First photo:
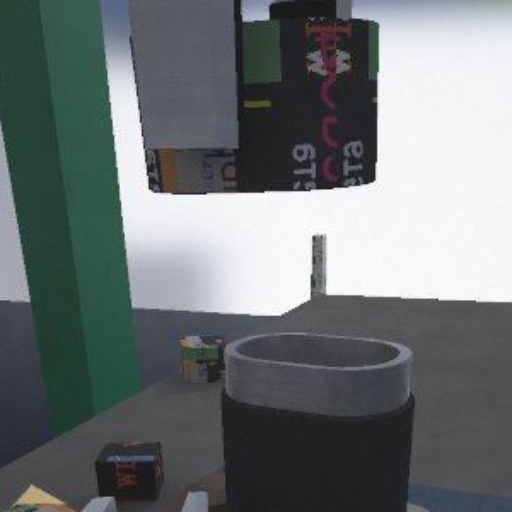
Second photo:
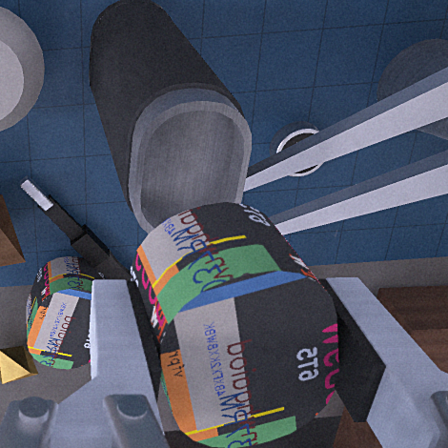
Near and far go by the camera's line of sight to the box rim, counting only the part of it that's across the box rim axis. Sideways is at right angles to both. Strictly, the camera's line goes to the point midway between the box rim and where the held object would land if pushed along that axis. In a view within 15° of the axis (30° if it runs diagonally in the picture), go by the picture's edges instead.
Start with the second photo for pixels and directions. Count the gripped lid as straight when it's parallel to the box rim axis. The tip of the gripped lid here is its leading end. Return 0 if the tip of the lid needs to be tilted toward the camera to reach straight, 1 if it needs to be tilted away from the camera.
1
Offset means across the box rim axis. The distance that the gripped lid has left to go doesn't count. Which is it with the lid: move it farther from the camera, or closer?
Move it closer to the camera, 10 mm.
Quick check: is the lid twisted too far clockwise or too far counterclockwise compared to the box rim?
counterclockwise
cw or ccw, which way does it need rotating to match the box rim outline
cw
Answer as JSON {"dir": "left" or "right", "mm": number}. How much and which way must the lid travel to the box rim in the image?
{"dir": "right", "mm": 7}
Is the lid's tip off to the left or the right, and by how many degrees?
The left, 4°
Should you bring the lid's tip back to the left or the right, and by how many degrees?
The right, 4°
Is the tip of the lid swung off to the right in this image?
No.
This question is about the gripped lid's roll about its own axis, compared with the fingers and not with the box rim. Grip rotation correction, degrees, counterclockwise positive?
-16°
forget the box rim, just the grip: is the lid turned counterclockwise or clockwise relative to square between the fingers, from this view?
counterclockwise
